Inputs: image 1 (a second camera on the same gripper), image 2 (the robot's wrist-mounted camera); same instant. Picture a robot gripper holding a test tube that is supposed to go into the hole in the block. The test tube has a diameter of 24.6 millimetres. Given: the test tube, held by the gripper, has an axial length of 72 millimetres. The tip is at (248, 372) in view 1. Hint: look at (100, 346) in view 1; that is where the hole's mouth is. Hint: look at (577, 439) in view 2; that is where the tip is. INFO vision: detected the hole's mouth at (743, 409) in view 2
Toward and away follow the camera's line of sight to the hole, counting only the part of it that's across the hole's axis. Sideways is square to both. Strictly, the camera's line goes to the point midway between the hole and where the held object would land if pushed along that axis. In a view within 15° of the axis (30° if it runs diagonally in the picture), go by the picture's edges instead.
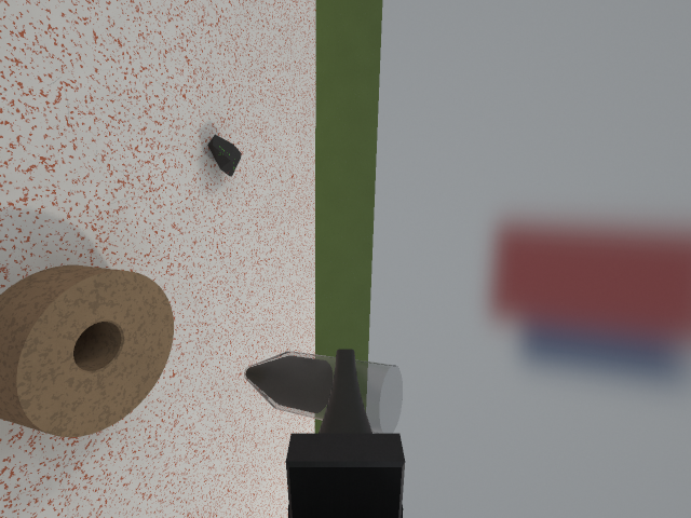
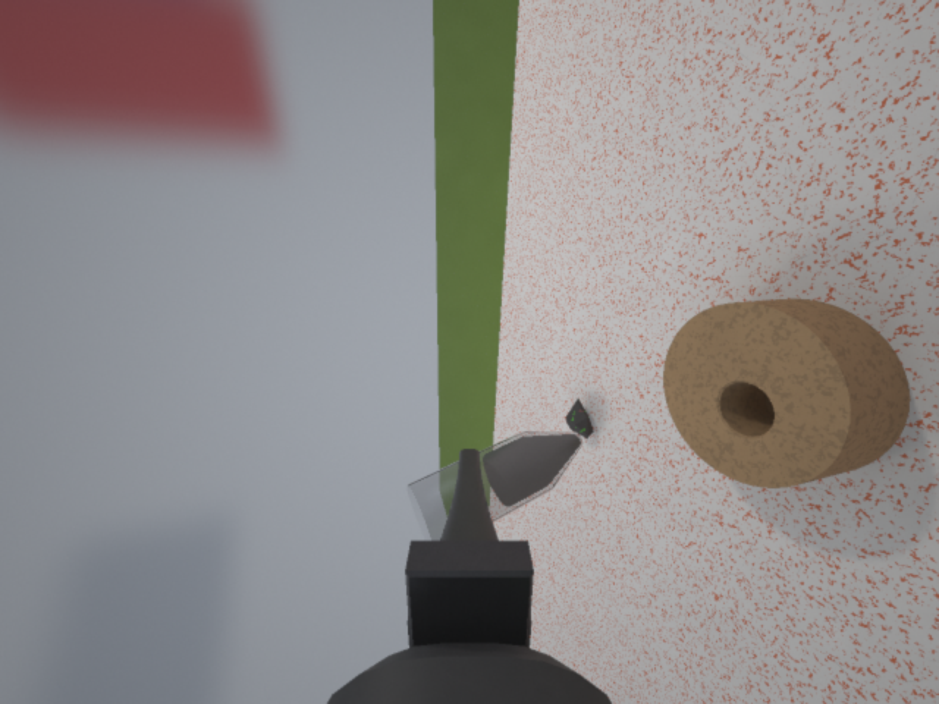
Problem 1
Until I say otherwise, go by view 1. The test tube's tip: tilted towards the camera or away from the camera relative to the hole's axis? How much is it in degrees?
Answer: Away, 14°
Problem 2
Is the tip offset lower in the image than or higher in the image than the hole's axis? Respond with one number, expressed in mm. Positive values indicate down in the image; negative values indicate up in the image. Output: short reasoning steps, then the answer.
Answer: Tip at (248, 372), hole at (100, 346)
Gap along the axis ≈ 90.7 mm
Pushed straight in, it lands at (101, 343)
Its miss has a component of 2.7 px up in the image
Scale that way ≈ 2.03 px/mm
Offset = 2.7 / 2.03 = 1.3 mm
So: -1.3
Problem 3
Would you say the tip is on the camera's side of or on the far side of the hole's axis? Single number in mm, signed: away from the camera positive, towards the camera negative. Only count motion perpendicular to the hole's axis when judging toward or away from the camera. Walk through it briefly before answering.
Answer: View 1: tip at (248, 372), hole at (100, 346)
View 2: tip at (577, 439), hole at (743, 409)
Let g be the gap along the axis, d the offset away from view 1's camera, and s the offset downward in view 1
s ≈ -1.3 mm
In view 1 it looks 60.0 mm out along the axis: 0.66 g + 0.75 d = 60.0
In view 2 it looks 0.1 mm across the axis (down is positive): -0.97 d - 0.23 s = 0.1
Solving: g = 90.7 mm, d = 0.2 mm
So: +0.2
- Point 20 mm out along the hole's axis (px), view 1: (129, 352)
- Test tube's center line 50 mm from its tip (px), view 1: (341, 390)
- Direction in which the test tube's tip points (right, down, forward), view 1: [-0.88, 0.02, 0.47]
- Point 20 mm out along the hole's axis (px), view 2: (711, 415)
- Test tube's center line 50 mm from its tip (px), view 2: (474, 491)
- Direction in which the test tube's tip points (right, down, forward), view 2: [0.88, -0.30, 0.37]
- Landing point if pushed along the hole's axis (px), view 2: (741, 410)
